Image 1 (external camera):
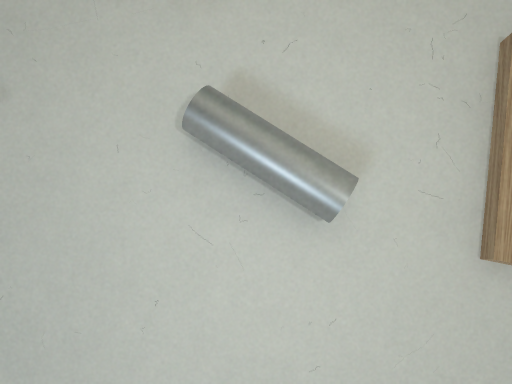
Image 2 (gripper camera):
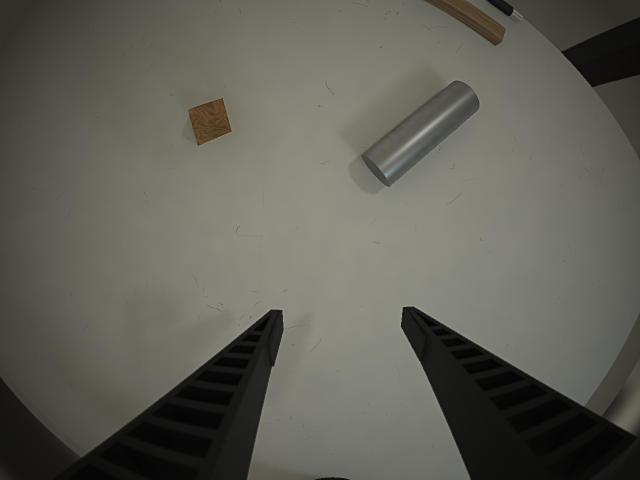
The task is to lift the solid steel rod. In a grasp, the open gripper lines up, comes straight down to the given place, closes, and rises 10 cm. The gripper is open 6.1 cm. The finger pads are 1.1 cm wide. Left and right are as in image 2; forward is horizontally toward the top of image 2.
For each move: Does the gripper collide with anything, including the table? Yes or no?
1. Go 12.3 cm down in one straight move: Yes
